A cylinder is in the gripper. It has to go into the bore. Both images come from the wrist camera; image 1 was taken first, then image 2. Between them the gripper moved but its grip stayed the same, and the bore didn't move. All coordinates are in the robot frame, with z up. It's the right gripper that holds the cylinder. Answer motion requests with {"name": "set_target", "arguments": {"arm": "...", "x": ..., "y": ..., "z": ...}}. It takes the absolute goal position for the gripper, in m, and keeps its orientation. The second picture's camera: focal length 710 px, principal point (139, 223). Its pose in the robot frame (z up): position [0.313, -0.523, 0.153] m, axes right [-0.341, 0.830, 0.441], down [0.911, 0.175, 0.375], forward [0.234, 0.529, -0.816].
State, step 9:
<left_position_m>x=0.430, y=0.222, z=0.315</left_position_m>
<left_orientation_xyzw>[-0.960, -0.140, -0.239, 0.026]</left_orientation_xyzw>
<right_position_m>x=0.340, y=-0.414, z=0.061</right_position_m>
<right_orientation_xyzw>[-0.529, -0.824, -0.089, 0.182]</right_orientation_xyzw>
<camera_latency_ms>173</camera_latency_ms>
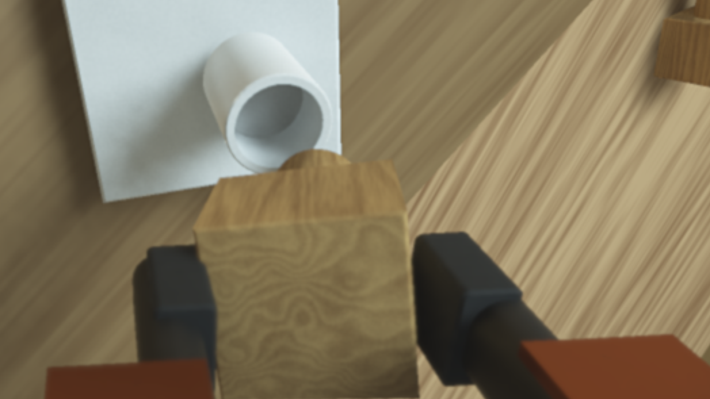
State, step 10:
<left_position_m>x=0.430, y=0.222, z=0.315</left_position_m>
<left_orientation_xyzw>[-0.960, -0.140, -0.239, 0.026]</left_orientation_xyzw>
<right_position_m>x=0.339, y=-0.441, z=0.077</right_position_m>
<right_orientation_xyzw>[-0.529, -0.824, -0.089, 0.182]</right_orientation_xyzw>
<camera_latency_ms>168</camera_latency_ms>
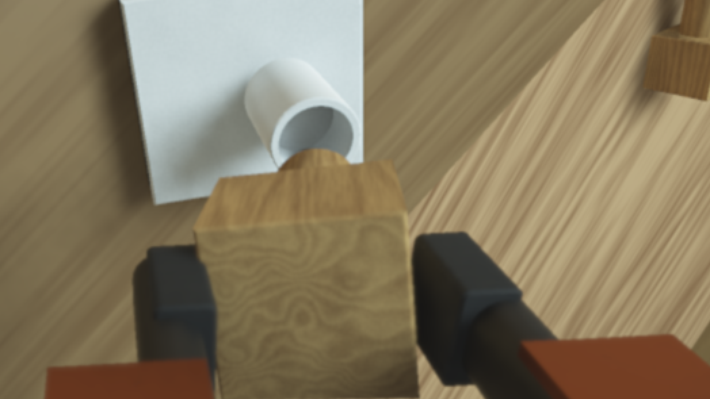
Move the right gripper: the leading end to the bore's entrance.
{"name": "set_target", "arguments": {"arm": "right", "x": 0.330, "y": -0.424, "z": 0.053}}
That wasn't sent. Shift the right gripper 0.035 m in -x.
{"name": "set_target", "arguments": {"arm": "right", "x": 0.304, "y": -0.441, "z": 0.077}}
